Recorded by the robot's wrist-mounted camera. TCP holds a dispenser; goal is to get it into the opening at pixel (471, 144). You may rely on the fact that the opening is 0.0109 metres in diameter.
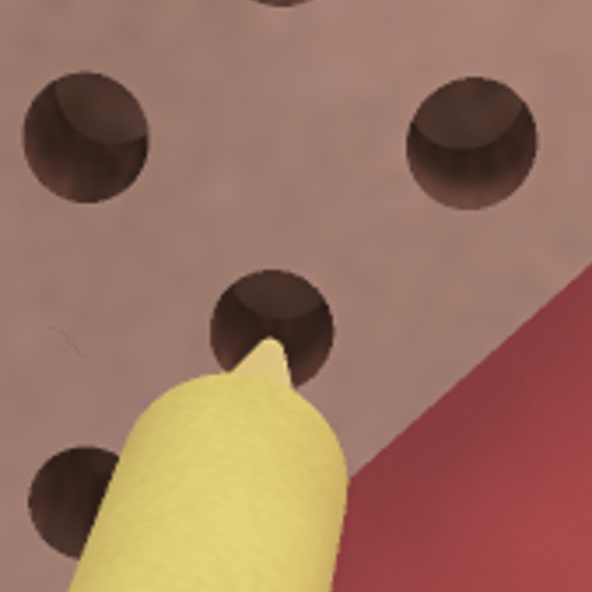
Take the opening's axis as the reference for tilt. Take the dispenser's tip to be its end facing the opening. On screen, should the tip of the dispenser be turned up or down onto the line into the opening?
down

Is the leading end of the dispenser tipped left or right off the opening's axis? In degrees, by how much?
right, 3°

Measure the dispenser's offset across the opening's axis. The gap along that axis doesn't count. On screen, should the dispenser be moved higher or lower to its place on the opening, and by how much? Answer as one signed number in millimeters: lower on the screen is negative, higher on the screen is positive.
+6.4 mm

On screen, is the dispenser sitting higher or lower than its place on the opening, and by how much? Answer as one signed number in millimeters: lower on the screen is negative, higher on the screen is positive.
-6.4 mm

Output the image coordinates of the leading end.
(269, 352)

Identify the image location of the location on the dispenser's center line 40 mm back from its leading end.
(205, 582)

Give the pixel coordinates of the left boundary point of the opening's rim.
(406, 143)

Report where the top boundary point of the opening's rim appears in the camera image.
(476, 77)

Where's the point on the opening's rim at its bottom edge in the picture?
(466, 210)

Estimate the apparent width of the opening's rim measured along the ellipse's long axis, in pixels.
136 px

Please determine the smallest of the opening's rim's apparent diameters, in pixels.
128 px

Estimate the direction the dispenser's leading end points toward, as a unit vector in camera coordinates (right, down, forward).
[0.16, -0.53, 0.83]

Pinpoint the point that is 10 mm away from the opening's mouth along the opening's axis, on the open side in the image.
(474, 171)

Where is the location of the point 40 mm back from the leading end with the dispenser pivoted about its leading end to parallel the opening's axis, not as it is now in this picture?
(238, 547)

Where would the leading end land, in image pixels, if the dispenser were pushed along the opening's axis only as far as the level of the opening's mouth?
(291, 216)
